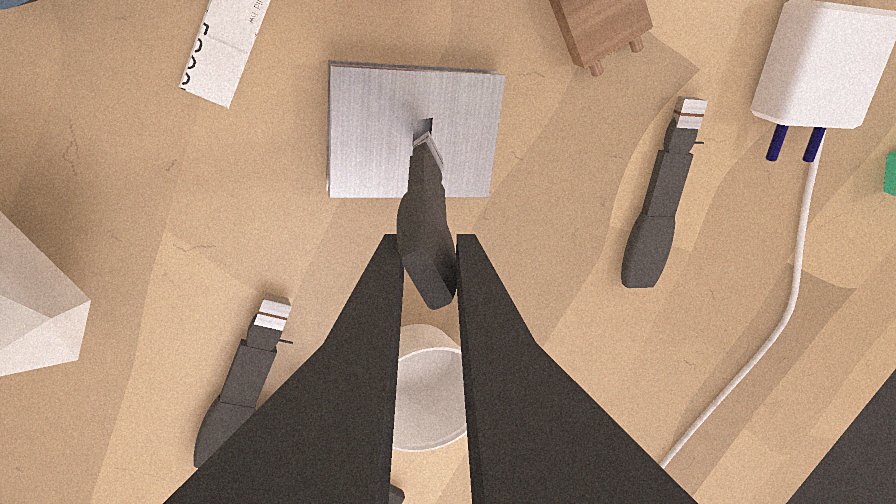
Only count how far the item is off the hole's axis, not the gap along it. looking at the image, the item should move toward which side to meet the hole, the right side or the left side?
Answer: the right side
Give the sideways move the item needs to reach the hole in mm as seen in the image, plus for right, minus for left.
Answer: +1 mm
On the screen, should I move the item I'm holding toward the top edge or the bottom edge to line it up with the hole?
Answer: top
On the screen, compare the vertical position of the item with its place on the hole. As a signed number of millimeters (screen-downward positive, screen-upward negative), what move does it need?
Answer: -2 mm
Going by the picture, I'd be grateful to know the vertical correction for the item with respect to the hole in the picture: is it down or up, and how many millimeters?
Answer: Up, 2 mm
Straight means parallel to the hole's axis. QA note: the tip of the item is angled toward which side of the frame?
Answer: Right
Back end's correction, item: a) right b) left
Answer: a
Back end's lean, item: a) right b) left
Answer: b
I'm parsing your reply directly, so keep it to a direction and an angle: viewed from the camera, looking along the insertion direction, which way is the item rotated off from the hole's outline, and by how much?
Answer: counterclockwise 32°
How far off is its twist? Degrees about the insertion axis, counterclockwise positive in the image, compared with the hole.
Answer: +32
